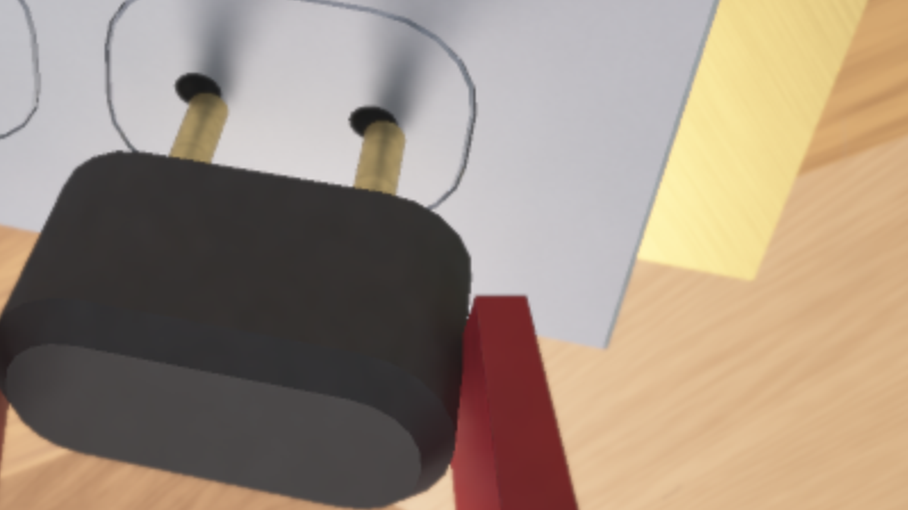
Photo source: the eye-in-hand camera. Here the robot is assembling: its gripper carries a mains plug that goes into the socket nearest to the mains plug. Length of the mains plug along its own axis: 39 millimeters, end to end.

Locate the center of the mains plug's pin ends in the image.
(296, 120)

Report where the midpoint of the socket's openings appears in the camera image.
(284, 107)

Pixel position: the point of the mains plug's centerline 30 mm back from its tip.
(232, 341)

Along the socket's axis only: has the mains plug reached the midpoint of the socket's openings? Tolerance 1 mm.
Yes

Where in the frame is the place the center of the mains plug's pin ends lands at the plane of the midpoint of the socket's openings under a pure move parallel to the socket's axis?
(297, 118)

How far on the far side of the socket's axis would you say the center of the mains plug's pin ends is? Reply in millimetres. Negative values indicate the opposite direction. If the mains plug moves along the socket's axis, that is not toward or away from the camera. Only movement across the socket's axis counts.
1.1

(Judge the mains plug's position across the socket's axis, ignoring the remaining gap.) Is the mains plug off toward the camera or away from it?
away

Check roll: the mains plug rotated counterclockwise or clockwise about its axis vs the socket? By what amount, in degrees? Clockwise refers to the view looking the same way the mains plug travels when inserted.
Counterclockwise, 2°

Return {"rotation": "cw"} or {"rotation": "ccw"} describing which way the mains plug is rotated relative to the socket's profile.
{"rotation": "ccw"}

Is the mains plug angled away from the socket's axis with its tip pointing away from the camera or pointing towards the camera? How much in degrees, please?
Away, 6°

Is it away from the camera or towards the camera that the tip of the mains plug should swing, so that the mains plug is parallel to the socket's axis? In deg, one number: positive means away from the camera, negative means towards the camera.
-6

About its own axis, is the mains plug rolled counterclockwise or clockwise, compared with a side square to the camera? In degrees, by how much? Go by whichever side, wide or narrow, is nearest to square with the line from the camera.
Counterclockwise, 10°
